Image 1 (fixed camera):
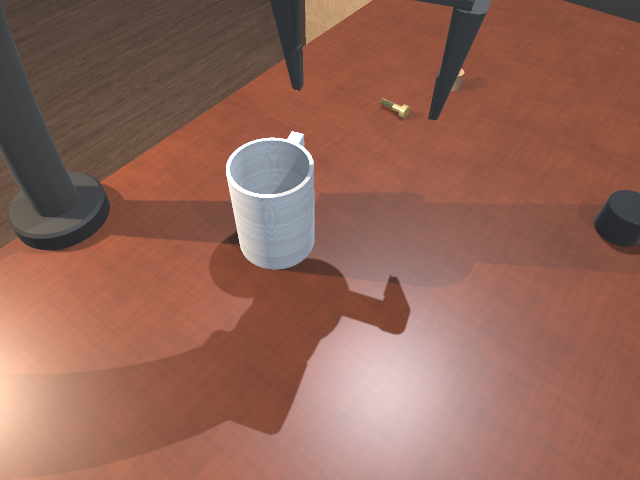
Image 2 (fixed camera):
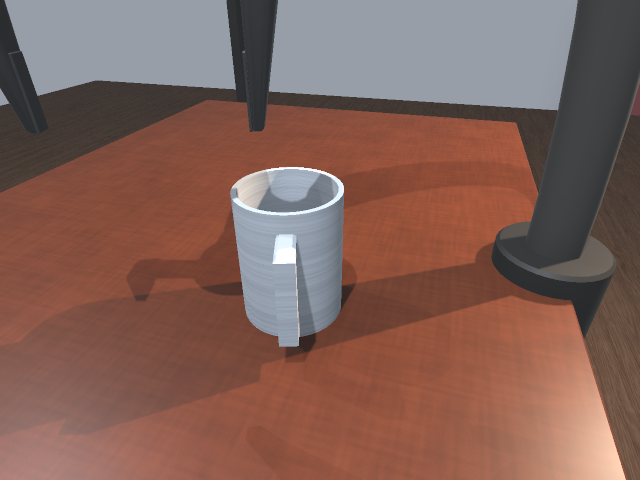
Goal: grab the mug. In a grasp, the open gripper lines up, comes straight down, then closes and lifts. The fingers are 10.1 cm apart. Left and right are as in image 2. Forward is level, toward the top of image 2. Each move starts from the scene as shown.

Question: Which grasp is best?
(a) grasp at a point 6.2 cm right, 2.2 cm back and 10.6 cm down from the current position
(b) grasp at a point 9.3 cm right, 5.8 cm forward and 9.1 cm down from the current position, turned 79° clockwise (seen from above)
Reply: (a)

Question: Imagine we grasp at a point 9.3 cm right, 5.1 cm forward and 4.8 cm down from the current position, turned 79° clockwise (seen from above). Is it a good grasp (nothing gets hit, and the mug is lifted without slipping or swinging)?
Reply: No

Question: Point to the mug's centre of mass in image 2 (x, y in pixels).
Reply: (290, 262)

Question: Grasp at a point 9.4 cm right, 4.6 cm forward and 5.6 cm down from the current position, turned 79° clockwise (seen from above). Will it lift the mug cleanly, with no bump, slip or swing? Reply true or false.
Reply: false

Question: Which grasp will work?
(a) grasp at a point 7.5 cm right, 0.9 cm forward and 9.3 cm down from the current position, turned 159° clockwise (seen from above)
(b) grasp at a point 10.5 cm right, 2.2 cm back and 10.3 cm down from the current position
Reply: (a)

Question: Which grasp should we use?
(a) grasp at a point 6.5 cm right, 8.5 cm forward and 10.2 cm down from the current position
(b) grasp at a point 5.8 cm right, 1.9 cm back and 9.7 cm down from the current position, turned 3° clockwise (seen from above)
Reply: (b)

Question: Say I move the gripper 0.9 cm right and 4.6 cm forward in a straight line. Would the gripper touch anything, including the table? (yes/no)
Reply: no

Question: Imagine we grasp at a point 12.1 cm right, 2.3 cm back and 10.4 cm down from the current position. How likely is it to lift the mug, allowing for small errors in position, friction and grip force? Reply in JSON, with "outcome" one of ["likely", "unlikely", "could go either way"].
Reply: {"outcome": "unlikely"}

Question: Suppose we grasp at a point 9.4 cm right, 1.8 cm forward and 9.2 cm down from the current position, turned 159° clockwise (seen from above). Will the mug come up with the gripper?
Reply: Yes.

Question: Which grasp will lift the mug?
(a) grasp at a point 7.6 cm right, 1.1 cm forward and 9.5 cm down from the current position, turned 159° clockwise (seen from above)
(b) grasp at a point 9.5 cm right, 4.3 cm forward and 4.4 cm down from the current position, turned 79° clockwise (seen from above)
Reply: (a)
